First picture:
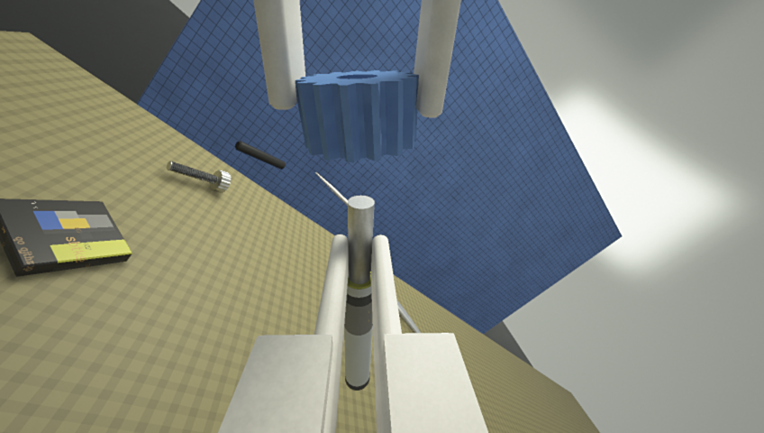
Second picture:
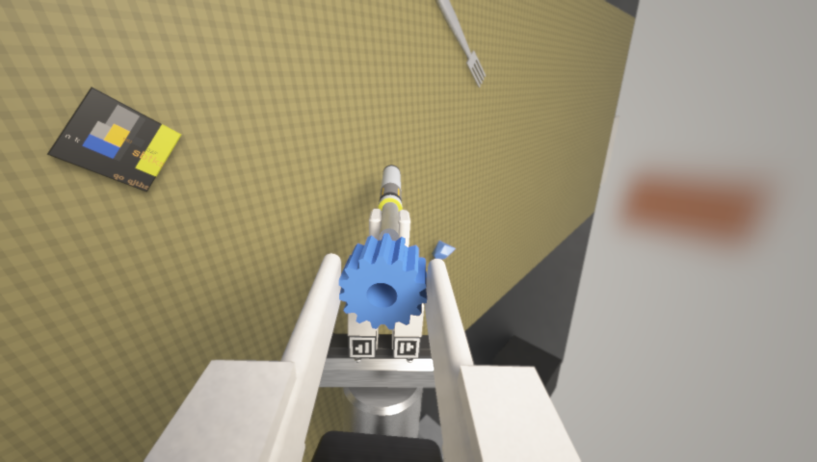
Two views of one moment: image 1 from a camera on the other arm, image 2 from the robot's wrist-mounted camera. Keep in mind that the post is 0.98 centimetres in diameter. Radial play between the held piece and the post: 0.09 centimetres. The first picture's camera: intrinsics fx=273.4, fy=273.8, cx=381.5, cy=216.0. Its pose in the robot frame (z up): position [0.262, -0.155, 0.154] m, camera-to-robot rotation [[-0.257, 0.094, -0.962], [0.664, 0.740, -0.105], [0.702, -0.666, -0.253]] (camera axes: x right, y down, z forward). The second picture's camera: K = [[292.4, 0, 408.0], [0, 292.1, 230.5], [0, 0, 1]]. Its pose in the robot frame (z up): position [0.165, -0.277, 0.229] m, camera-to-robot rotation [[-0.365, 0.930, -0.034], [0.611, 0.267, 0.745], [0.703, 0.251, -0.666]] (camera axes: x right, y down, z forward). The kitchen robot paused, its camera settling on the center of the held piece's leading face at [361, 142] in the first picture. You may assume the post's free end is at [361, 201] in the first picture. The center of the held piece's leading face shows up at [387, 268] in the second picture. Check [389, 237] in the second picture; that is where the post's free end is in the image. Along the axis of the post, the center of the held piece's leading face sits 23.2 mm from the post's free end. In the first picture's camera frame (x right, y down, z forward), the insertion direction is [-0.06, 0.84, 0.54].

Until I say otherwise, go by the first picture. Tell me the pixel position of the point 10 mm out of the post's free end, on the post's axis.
[361, 176]
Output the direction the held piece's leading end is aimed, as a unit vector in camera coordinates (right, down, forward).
[0.03, 0.84, 0.54]
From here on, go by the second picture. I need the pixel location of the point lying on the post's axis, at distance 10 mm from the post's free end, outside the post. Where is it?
[388, 247]
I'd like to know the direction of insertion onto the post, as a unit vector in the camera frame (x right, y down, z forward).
[-0.04, -0.44, 0.90]
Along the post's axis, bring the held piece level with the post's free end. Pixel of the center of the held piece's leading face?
[388, 243]
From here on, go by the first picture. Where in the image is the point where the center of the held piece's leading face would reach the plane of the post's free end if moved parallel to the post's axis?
[360, 206]
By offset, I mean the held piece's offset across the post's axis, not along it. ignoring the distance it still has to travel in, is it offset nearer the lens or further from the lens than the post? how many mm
nearer the lens, 3 mm
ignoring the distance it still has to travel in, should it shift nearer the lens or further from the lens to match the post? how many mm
further from the lens, 3 mm
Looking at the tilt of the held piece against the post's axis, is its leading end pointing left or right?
right
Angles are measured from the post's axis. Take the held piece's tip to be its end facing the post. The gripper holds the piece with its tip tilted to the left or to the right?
The tip is tilted to the right.
